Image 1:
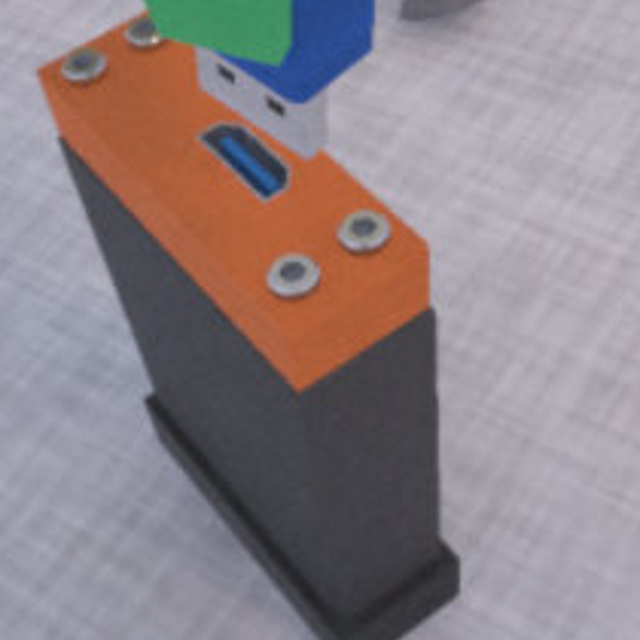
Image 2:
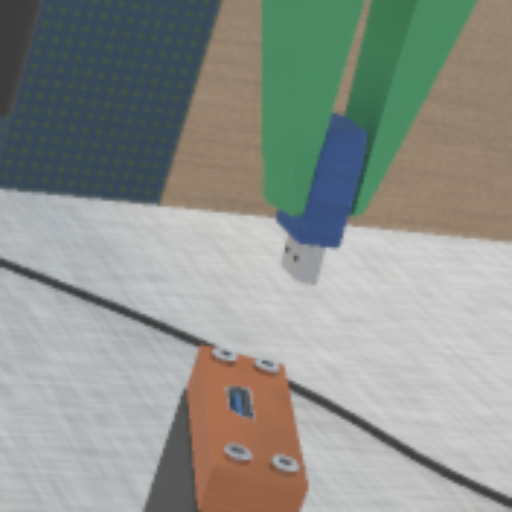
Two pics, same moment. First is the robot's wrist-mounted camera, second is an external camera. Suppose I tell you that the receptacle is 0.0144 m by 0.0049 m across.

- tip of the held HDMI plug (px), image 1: (269, 112)
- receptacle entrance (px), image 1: (248, 157)
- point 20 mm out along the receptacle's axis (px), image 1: (219, 18)
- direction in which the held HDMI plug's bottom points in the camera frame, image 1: [0.01, 0.49, 0.87]
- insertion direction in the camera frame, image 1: [0.11, 0.52, 0.84]
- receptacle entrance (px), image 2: (239, 401)
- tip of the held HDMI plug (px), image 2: (296, 273)
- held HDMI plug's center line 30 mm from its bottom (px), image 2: (330, 142)
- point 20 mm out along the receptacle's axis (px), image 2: (268, 319)
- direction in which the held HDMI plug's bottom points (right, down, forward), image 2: [-0.16, 0.91, 0.37]
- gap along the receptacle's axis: 24 mm
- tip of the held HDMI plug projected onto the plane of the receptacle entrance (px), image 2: (262, 369)
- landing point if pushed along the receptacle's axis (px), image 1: (298, 280)
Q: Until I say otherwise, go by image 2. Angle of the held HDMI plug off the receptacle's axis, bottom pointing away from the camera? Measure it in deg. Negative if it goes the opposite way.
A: -4.8
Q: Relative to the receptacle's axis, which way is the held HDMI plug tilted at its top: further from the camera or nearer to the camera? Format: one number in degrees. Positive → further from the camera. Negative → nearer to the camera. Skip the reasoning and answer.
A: 4.8
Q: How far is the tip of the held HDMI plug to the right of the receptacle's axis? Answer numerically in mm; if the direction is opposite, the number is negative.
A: 2
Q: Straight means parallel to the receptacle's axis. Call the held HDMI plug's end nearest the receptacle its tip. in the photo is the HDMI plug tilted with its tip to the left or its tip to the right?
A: right
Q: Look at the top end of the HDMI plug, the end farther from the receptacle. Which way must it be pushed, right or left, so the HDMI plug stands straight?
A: Right
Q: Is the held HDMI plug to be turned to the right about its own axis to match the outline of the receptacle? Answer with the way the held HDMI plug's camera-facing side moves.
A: no
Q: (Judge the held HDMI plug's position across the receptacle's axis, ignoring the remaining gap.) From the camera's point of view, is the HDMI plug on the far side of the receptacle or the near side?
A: The far side
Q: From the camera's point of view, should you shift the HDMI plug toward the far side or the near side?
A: The near side
